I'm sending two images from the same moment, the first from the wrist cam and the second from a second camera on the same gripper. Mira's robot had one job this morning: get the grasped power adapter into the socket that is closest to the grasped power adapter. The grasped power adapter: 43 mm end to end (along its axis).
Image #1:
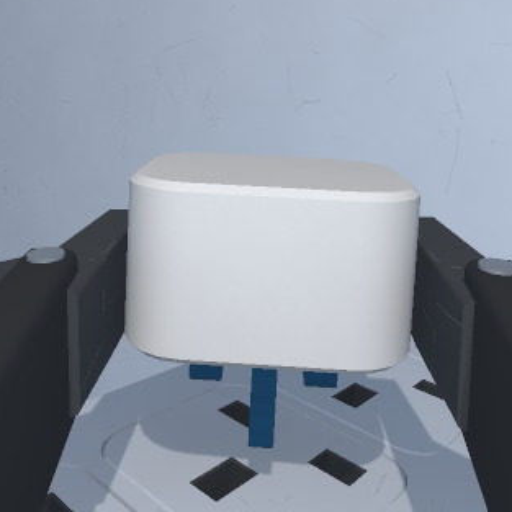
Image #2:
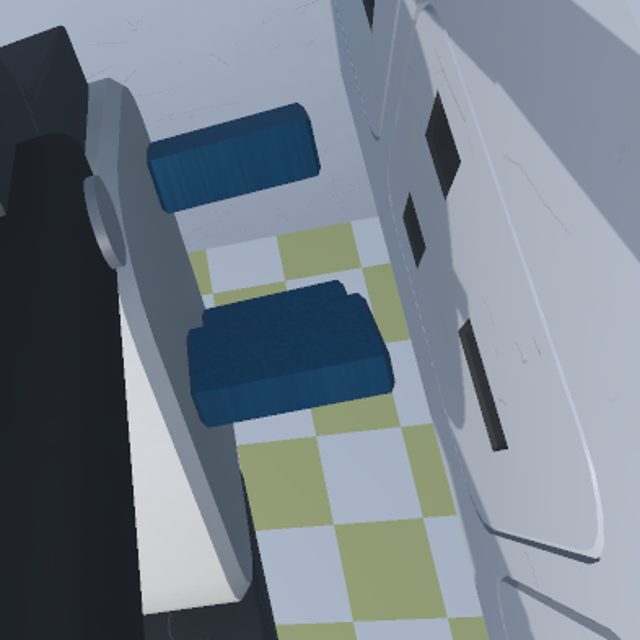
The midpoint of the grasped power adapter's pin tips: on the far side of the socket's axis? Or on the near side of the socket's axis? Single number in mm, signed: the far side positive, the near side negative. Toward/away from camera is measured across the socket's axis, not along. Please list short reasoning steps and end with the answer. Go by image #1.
Image #1: tip at (261, 407), socket at (254, 459)
Image #2: tip at (356, 285), socket at (455, 296)
Let g be the gap along the axis, d the offset away from image #1's camera, and s the offset to the right in image #1
s ≈ 0.5 mm
In image #1 it looks 8.0 mm out along the axis: 0.85 g + 0.53 d = 8.0
In image #2 it looks -2.3 mm across the axis (down is positive): -0.67 d - 0.74 s = -2.3
Solving: g = 7.6 mm, d = 2.9 mm
So: 2.9
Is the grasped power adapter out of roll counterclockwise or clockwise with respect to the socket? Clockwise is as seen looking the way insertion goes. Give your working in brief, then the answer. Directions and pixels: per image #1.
Across its tip, its midline runs from (182, 402) to (341, 412)
Matched to the socket, that would run from (205, 377) to (328, 443)
So it's rolled about 39° counterclockwise
So: counterclockwise
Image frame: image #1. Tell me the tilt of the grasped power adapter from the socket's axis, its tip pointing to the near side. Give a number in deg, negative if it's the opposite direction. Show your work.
If it were straight, the grasped power adapter would be seen about 62° from end-on
It's seen about 59° from end-on
Its rear end leans 62 - 59 = 3° to the near side, so its tip points to the far side
So: -3
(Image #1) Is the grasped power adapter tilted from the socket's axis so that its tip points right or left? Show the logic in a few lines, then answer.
Tip at (261, 407)
30 mm back along its center line: (270, 242)
If it were straight, that would be at (278, 240)
The difference has a component of 7.4 px left
At about 5.71 px/mm, that's 7.4 / 5.71 = 1.3 mm
Its rear end leans asin(1.3 / 30) = 2° that way, so its tip points right
So: right
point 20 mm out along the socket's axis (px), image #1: (265, 345)
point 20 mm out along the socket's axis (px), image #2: (224, 329)
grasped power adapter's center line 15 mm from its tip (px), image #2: (197, 320)
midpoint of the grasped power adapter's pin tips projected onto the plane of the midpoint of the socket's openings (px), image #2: (444, 271)
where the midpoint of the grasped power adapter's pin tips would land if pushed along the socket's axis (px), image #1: (257, 449)
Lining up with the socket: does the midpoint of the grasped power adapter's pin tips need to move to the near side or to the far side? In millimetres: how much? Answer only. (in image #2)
near side, 1.9 mm
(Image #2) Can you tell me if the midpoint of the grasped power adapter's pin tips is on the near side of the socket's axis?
no
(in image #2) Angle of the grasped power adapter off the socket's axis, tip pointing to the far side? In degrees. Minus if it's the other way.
1
